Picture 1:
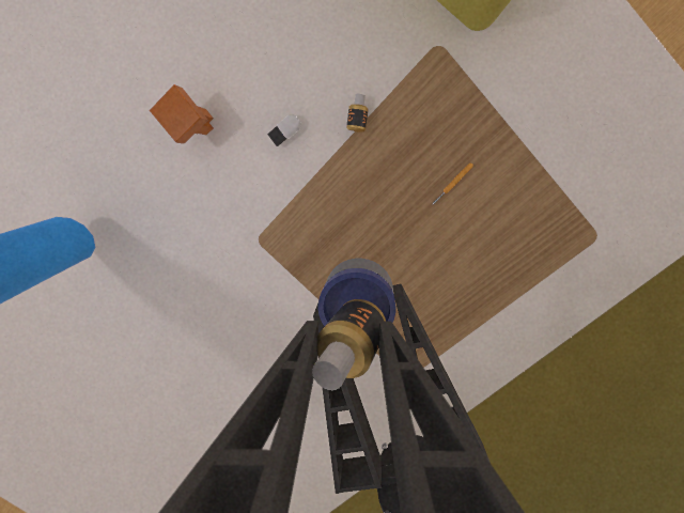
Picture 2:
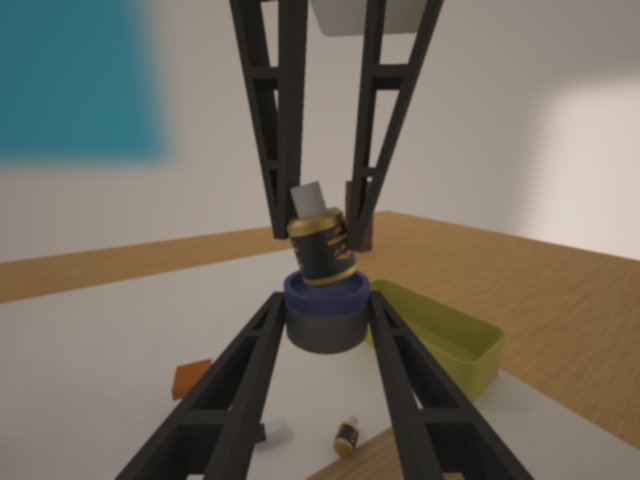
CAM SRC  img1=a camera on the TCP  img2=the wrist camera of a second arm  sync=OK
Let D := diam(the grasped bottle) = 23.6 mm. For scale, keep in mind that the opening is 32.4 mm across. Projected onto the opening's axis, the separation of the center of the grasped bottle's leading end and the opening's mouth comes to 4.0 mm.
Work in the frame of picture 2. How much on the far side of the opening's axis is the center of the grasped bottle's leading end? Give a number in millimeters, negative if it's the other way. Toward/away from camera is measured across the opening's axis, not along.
-4
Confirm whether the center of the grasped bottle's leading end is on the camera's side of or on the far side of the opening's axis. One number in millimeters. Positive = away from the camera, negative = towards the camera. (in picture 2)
-4
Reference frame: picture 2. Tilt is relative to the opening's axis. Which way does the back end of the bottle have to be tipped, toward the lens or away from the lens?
Toward the lens
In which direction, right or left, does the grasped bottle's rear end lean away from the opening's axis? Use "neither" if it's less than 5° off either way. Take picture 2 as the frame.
left
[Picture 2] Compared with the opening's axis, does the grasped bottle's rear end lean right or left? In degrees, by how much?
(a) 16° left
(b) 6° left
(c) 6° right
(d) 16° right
a
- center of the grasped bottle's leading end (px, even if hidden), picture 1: (363, 320)
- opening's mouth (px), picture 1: (356, 309)
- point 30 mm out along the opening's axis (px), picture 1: (351, 345)
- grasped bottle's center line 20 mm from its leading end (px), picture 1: (347, 344)
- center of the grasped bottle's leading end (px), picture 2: (331, 276)
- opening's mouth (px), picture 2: (326, 280)
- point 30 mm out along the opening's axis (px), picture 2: (325, 213)
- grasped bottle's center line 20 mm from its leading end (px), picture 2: (318, 231)
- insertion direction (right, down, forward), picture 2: [0.01, 0.97, 0.25]
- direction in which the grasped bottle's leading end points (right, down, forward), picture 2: [0.28, 0.94, 0.19]
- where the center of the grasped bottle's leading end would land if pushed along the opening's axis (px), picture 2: (331, 285)
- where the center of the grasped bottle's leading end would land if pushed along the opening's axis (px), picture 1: (363, 316)
